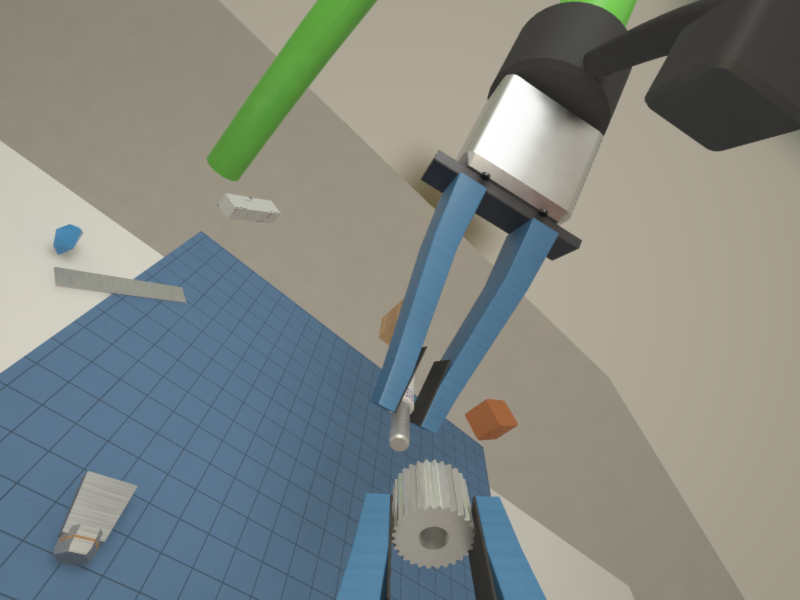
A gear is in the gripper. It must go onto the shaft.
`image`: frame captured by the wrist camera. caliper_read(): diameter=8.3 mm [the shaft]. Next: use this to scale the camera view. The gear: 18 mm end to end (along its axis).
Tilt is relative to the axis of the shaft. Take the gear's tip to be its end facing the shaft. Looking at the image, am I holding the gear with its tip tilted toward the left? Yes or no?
Yes
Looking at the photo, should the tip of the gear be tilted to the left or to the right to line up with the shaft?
To the right.
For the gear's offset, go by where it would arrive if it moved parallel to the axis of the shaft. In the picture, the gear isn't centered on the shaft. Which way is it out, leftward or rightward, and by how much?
Rightward, 11.5 mm
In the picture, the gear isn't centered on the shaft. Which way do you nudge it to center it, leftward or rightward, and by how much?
Leftward, 11.5 mm
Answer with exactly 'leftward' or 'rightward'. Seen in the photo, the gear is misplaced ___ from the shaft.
rightward
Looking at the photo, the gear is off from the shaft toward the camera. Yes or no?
Yes
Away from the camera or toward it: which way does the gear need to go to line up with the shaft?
away
